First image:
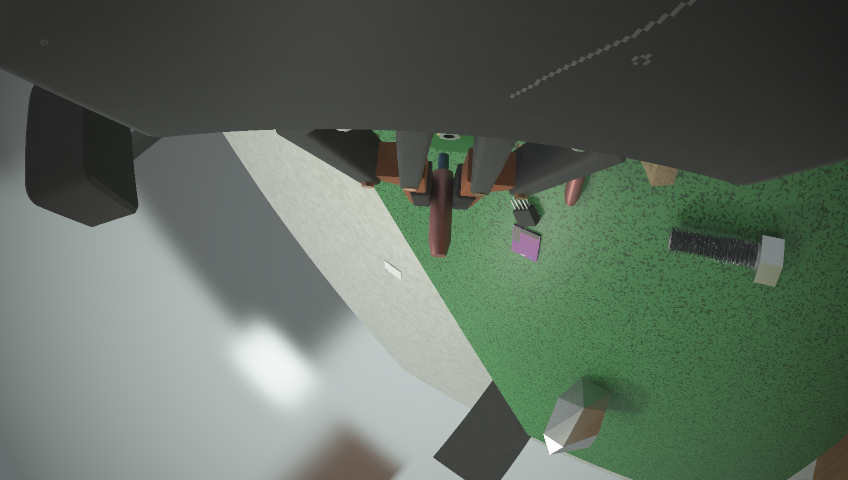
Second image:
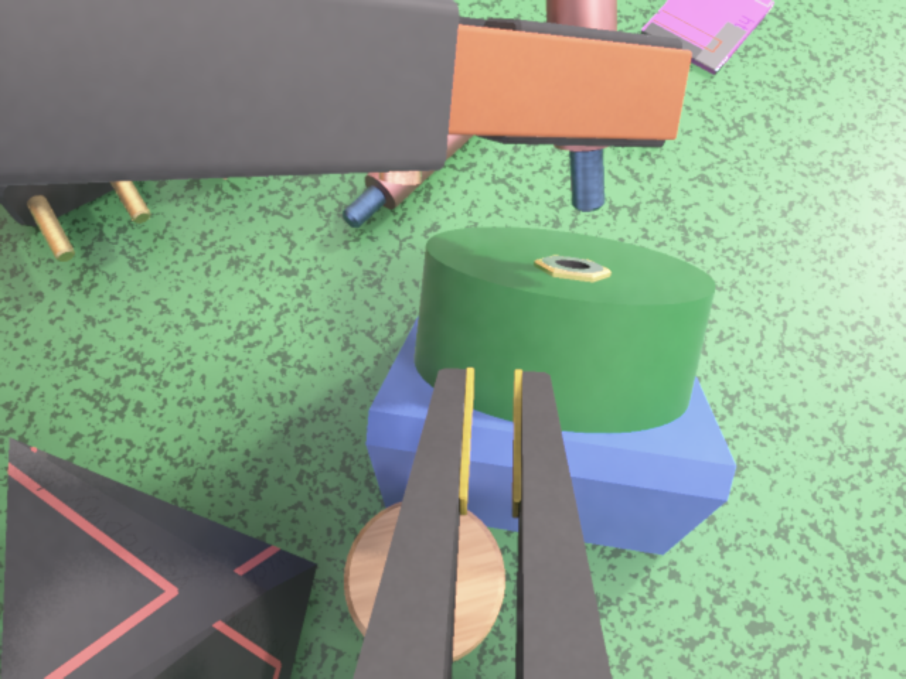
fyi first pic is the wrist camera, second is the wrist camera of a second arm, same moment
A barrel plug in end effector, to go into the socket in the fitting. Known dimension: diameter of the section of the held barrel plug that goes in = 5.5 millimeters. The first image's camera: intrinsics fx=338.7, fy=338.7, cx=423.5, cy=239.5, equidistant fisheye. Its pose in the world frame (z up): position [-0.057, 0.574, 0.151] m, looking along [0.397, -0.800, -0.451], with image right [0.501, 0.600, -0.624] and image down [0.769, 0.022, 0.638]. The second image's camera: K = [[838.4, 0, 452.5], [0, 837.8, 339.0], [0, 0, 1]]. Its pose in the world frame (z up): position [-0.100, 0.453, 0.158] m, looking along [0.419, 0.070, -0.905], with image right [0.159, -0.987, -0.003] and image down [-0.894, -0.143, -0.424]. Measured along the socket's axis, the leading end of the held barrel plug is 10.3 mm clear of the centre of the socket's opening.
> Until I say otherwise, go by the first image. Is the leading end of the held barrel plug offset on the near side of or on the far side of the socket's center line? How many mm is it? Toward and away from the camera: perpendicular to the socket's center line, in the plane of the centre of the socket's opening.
1 mm to the near side
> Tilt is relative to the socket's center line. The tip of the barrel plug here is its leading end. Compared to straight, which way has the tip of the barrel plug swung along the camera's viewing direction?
Away from the camera
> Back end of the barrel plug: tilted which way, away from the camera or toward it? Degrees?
Toward the camera, 14°
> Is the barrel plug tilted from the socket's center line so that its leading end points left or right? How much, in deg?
1° left
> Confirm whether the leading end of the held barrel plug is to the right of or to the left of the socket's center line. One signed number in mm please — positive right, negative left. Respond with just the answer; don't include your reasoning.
-2
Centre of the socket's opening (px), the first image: (449, 136)
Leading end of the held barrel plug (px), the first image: (443, 154)
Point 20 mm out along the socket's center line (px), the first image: (446, 173)
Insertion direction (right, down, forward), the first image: [0.08, -1.00, 0.03]
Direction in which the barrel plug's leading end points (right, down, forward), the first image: [0.07, -0.96, 0.27]
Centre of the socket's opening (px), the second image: (572, 264)
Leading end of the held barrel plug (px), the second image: (588, 208)
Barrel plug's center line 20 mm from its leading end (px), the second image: (584, 85)
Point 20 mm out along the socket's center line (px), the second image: (592, 147)
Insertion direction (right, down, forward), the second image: [-0.11, 0.94, 0.33]
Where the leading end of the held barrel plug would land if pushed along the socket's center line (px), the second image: (578, 267)
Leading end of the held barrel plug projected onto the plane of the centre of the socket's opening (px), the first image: (445, 135)
